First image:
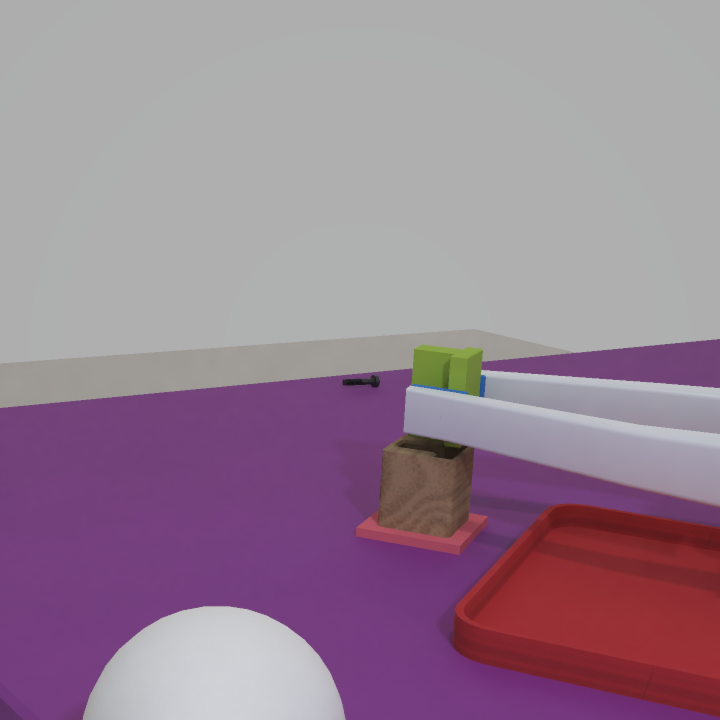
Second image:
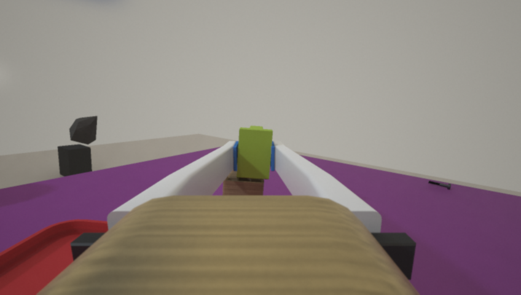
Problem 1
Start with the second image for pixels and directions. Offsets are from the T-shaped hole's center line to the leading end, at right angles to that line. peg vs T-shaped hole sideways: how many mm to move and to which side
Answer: 6.3 mm, left
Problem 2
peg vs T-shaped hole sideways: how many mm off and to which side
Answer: 6.3 mm, right
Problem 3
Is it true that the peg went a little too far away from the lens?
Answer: No
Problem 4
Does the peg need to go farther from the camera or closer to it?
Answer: Farther from the camera, by 2.3 mm.
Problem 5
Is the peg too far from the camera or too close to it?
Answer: Too close to the camera, by 2.3 mm.
